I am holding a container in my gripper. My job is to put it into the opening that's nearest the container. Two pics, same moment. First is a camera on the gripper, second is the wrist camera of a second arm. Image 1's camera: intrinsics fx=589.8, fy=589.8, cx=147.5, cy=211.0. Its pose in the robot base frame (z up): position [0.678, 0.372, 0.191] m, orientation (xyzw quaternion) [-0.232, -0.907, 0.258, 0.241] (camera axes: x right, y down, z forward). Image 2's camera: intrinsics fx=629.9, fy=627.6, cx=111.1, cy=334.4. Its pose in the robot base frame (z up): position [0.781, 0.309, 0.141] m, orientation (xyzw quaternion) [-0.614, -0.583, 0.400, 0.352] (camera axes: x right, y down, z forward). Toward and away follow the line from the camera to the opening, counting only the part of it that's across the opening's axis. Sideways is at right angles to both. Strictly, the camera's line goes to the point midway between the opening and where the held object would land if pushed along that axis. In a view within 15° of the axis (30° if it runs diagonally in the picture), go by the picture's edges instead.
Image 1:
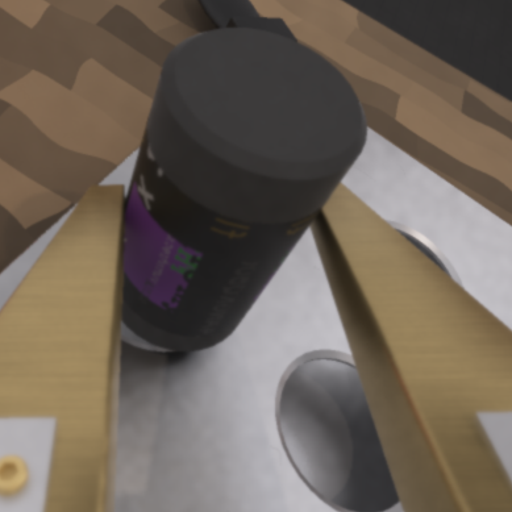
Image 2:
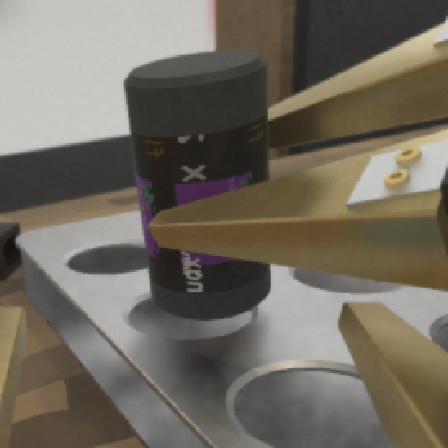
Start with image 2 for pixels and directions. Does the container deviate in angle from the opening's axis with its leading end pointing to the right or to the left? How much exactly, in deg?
3 degrees right
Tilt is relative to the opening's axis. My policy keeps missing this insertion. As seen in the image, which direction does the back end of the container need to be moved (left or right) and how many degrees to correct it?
Right, 3 degrees
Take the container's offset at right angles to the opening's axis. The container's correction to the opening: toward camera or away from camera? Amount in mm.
Toward camera, 1 mm.
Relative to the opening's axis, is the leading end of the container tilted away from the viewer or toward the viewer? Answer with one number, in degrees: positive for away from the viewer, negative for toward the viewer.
6
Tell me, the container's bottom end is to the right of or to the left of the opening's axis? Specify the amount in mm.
7 mm right
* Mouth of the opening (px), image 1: (153, 276)
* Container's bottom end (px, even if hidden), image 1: (175, 287)
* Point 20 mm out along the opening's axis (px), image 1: (179, 237)
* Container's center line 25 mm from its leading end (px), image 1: (200, 235)
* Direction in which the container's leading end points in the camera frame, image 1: [-0.20, 0.60, 0.78]
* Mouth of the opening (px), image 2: (189, 309)
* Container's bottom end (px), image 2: (210, 293)
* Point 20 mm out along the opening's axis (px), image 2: (187, 251)
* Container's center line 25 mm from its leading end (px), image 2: (205, 221)
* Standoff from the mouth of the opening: 5 mm
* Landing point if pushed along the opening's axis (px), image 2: (210, 307)
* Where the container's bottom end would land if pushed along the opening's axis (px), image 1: (168, 296)
